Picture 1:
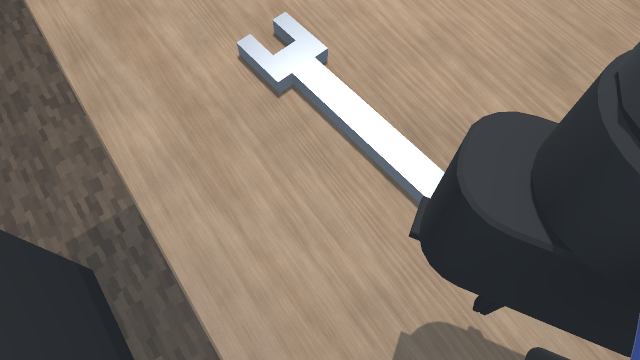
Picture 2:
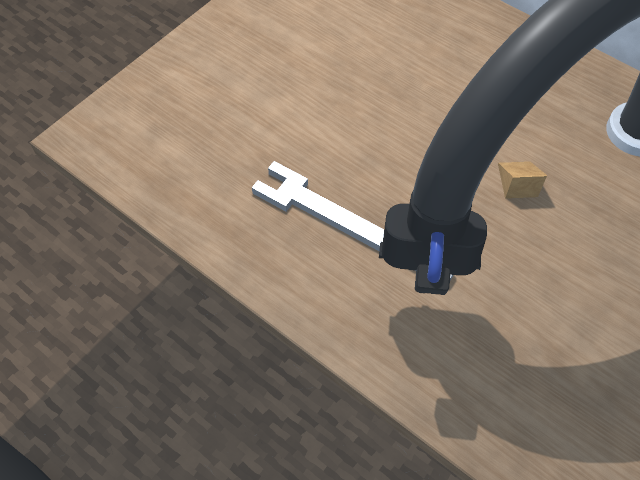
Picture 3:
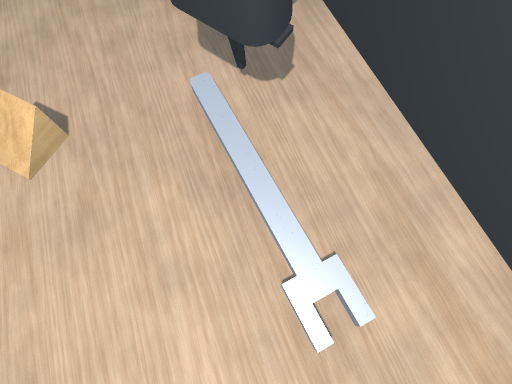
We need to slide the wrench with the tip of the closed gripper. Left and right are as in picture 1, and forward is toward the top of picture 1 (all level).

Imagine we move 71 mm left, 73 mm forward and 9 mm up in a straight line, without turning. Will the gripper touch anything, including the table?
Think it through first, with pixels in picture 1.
Path of the gripper's tip: (479, 307) to (360, 192)
Height above the table: 23 mm to 32 mm
Nothing is in the way.
Answer: No.
